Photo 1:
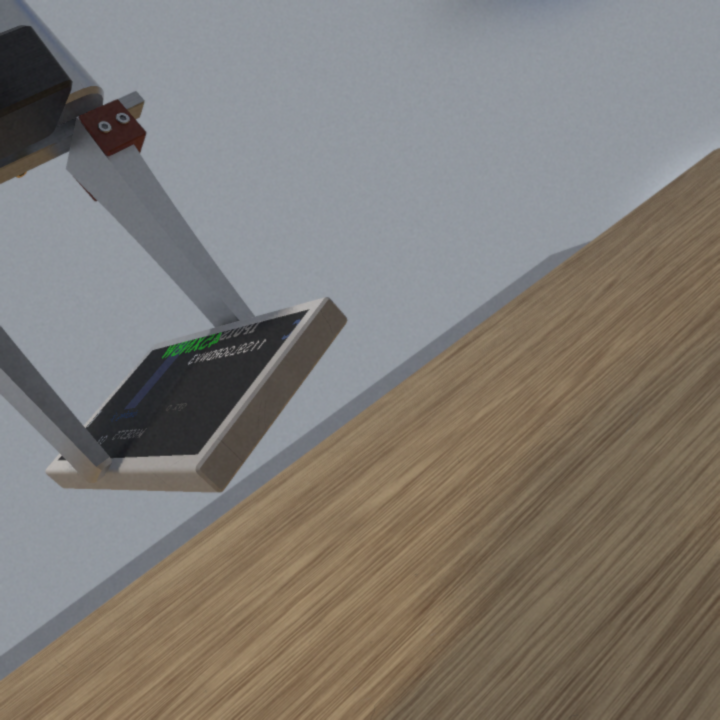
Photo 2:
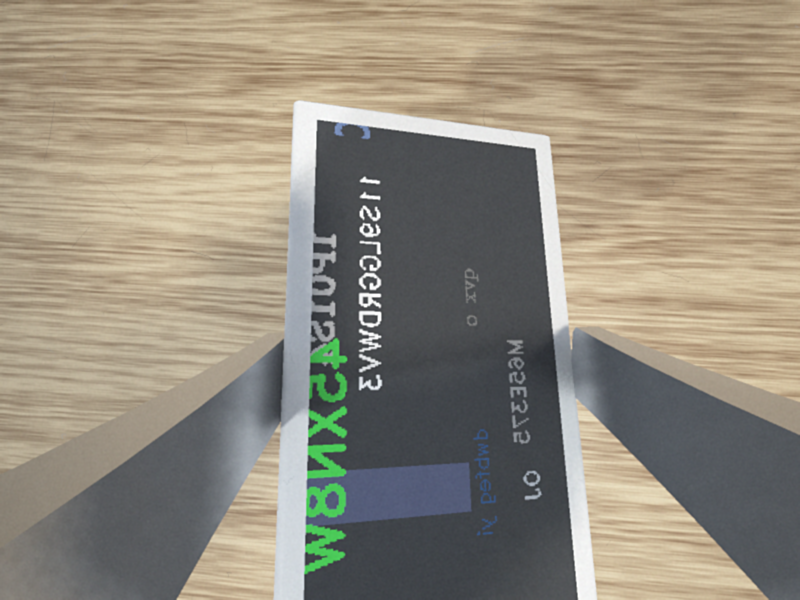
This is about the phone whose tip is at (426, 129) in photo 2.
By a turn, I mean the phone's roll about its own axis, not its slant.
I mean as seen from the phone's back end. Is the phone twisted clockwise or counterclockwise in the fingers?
Clockwise
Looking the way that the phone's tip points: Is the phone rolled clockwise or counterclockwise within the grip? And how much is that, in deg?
Clockwise, 15 deg
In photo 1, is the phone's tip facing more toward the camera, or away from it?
Toward
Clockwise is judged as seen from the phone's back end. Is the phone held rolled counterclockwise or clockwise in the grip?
Clockwise
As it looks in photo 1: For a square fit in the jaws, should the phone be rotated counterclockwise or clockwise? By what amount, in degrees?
Clockwise, 15 deg
